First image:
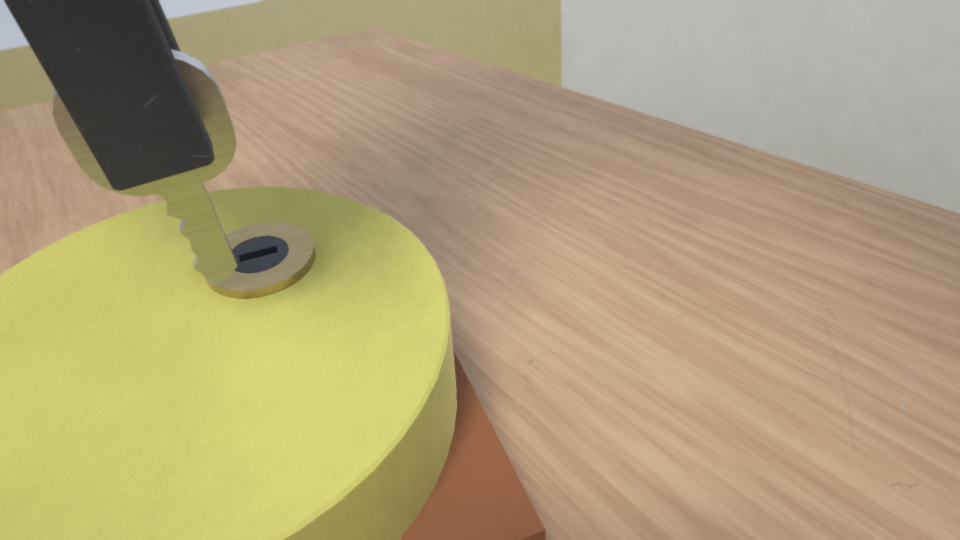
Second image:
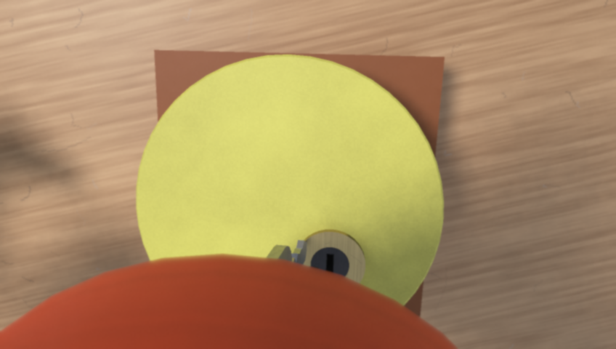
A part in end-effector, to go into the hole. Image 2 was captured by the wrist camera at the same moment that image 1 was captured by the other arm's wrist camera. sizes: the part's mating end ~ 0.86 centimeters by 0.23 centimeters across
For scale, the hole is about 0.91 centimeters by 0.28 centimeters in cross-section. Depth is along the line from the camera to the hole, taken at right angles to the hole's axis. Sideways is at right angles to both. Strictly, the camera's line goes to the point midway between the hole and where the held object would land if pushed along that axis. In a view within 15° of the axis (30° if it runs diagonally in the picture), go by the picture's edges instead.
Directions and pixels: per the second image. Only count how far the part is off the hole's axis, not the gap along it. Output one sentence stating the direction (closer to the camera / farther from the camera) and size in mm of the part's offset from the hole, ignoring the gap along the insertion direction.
The part is 7.8 mm closer to the camera.
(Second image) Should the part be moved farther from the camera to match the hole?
Yes
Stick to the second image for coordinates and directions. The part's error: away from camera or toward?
Toward the camera.
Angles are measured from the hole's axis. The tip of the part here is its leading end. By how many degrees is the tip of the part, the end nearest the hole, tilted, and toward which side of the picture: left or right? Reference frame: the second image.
6.9° to the right
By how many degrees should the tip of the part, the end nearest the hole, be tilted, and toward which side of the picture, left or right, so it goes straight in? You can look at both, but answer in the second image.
6.9° to the left
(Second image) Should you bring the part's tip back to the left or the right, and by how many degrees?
The left, 6.9°
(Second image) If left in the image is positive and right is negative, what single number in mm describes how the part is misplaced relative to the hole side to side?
+10.3 mm
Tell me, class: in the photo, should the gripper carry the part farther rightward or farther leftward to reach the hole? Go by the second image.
It should carry it farther rightward.
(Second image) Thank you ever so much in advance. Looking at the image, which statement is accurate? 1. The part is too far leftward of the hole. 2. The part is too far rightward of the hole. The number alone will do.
1
